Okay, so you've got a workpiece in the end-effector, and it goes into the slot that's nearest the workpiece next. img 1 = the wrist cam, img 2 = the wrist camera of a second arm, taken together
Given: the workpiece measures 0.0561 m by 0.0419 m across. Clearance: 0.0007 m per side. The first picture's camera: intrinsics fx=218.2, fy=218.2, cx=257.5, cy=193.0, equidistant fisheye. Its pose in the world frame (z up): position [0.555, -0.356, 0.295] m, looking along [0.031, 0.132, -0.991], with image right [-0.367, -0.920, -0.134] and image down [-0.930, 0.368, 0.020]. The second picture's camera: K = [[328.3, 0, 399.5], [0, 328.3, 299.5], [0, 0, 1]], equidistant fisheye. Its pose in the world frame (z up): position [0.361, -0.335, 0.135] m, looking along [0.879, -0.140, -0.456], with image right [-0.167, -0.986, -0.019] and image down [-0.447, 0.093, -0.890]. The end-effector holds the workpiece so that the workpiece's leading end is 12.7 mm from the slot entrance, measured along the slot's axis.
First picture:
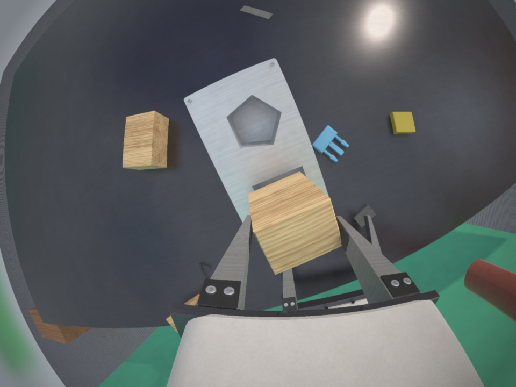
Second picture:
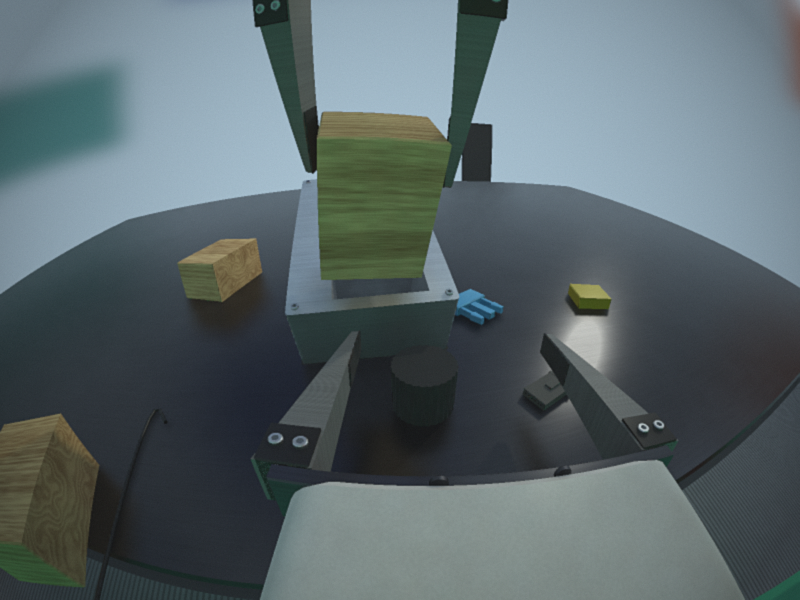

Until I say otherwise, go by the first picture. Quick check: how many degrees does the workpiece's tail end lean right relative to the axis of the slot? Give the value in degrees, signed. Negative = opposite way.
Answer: 5
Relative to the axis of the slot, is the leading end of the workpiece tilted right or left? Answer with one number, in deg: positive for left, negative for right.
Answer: 5
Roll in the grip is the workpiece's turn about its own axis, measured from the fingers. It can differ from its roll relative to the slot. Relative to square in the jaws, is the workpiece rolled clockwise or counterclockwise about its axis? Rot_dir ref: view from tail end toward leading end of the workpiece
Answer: counterclockwise
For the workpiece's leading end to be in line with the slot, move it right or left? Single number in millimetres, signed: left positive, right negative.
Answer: -5.0
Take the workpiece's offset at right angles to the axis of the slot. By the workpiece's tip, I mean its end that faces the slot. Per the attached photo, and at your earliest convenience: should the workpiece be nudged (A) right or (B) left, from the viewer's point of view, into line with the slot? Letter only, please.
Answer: A
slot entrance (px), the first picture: [284, 193]
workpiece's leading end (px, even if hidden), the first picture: [281, 200]
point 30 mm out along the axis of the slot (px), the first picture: [287, 204]
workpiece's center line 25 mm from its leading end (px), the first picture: [286, 209]
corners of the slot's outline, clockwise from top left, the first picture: [251, 186], [302, 165], [314, 201], [267, 219]
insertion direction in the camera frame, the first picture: [0.00, -0.34, 0.94]
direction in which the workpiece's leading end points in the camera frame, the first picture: [-0.08, -0.32, 0.94]
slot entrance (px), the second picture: [377, 270]
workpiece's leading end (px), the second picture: [368, 255]
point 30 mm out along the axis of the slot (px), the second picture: [376, 230]
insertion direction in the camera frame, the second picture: [-0.04, 0.68, 0.73]
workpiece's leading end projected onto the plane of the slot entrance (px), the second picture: [369, 271]
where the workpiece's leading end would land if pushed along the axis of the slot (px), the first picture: [280, 195]
